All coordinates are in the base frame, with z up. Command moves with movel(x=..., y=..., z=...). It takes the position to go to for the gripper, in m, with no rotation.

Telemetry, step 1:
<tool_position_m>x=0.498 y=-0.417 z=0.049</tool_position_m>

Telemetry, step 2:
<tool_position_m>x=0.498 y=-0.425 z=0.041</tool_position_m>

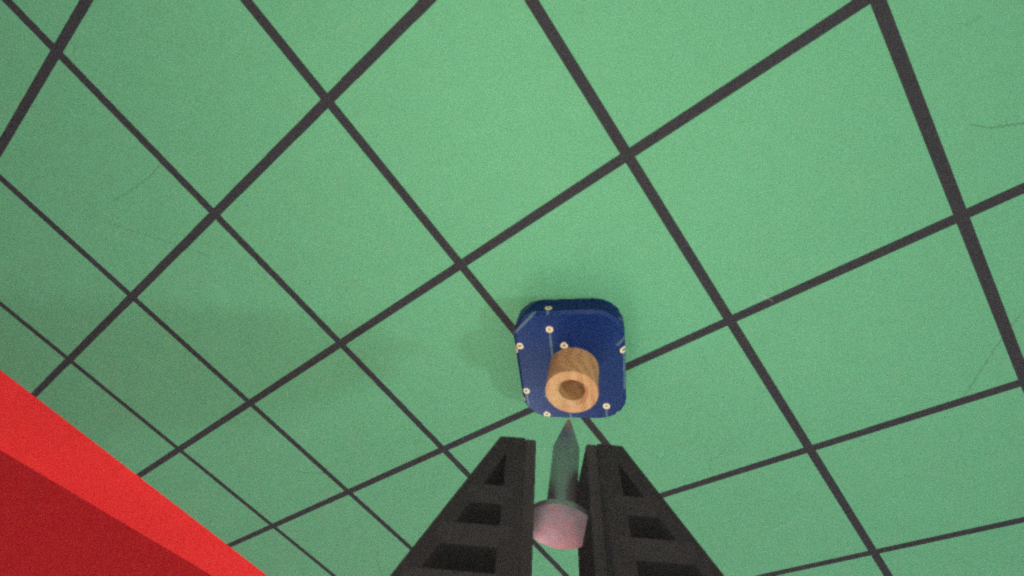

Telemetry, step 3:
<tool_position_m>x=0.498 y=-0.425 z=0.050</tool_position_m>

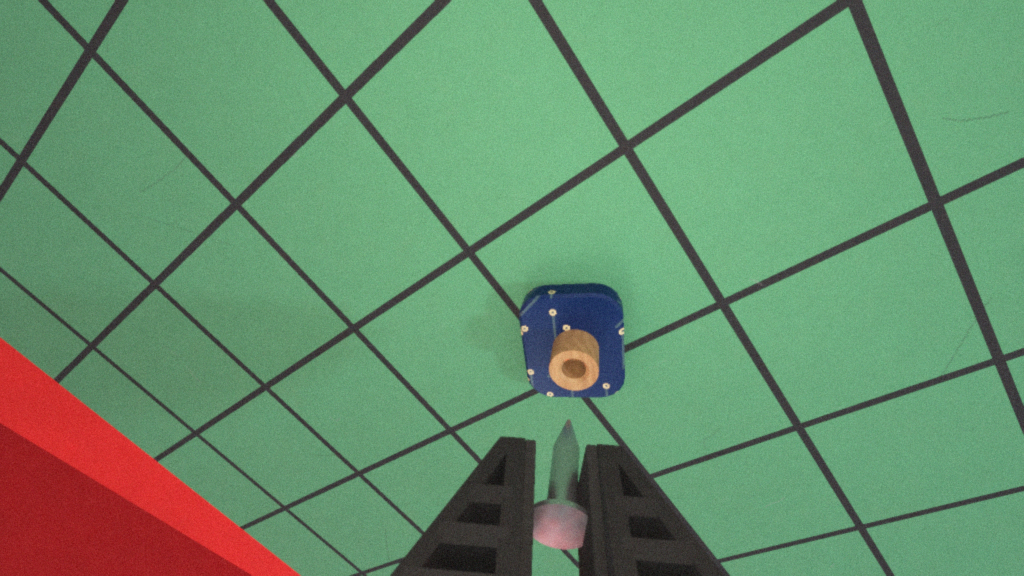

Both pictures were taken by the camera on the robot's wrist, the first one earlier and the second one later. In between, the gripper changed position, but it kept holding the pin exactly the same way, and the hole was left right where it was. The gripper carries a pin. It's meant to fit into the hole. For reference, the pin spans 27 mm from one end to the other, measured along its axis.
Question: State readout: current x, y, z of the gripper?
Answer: x=0.498 y=-0.425 z=0.050

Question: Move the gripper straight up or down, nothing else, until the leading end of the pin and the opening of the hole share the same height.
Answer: movel(x=0.498, y=-0.425, z=0.032)

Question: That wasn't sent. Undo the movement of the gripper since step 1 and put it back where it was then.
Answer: movel(x=0.498, y=-0.417, z=0.049)
